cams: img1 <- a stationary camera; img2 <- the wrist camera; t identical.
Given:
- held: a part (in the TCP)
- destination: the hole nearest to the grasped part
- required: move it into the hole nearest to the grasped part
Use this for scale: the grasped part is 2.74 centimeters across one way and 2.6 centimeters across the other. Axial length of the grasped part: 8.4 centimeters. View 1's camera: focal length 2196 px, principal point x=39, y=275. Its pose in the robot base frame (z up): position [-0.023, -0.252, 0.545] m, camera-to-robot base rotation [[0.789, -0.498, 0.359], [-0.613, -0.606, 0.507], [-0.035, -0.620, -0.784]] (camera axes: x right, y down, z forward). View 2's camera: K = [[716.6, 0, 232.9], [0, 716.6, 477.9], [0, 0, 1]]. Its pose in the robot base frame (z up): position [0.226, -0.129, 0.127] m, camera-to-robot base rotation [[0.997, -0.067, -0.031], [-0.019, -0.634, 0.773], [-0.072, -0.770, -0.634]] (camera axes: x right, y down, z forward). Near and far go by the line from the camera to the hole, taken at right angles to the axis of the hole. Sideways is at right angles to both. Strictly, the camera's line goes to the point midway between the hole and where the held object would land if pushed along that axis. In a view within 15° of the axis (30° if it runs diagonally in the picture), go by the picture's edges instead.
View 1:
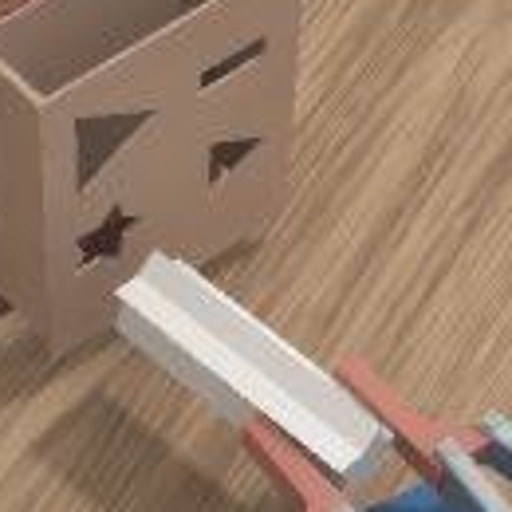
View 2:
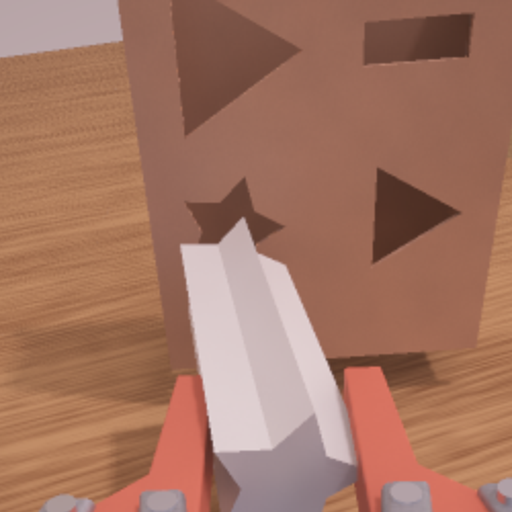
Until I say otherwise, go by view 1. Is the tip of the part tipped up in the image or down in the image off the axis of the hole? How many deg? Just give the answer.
4.7° down
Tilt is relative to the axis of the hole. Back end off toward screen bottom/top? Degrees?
Toward screen top, 4.7°
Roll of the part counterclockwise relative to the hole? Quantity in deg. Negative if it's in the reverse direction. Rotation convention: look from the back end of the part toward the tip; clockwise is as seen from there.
0.0
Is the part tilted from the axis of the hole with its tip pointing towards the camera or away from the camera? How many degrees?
3.4° towards
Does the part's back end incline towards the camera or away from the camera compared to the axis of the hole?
away
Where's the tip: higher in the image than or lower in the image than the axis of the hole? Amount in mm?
2.6 mm lower
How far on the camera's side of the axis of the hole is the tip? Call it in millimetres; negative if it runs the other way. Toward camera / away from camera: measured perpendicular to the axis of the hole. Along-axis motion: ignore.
-3.0
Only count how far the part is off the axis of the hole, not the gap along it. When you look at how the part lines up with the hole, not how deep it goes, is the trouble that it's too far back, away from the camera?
Yes
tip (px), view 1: x=143, y=286
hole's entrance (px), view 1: x=106, y=239
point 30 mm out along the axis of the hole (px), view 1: x=173, y=302
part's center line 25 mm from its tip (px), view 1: x=206, y=337
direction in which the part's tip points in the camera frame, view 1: [-0.69, -0.56, 0.46]
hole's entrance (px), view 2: x=231, y=230
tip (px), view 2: x=229, y=271
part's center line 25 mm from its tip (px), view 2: x=242, y=317
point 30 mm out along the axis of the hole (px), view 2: x=233, y=277
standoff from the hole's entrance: 17.8 mm
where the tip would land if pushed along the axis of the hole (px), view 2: x=228, y=245
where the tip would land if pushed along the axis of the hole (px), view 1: x=104, y=249
